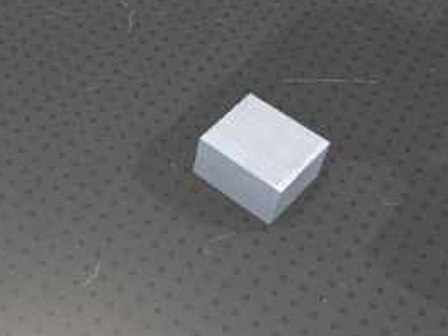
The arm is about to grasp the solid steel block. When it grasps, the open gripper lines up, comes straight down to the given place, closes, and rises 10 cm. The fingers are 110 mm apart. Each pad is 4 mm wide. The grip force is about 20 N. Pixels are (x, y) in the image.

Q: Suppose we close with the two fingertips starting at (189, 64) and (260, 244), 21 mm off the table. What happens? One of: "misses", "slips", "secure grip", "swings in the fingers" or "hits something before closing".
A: slips
